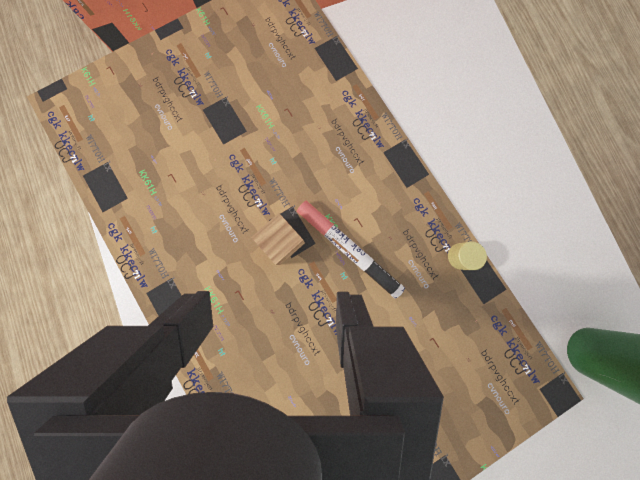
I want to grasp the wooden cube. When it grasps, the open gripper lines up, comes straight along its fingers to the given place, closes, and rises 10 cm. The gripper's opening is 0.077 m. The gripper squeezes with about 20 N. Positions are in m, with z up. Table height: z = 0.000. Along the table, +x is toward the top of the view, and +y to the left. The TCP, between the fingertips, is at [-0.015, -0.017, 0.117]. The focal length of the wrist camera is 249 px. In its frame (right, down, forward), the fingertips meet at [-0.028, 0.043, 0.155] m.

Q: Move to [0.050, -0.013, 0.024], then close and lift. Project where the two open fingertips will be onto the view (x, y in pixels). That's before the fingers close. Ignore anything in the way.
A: [249, 227] and [325, 228]

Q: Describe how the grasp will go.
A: It's held firmly, and lifts cleanly.
